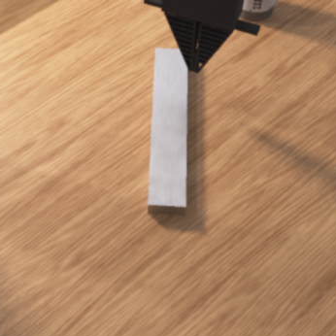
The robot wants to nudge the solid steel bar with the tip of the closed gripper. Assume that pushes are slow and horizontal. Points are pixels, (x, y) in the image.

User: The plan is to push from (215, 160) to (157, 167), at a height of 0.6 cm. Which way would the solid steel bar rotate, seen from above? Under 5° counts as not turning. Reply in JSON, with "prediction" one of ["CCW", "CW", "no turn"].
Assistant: {"prediction": "CW"}
